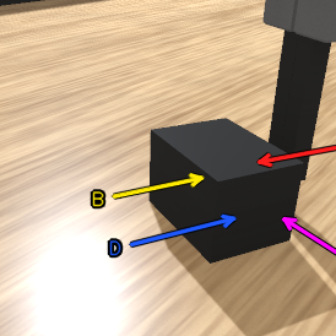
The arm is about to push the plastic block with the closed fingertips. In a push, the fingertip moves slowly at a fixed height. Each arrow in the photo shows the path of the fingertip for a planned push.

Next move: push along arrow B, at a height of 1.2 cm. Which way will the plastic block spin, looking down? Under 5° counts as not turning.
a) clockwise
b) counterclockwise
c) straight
a

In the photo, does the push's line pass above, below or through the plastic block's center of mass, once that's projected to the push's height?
Above it

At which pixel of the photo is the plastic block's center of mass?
[218, 183]
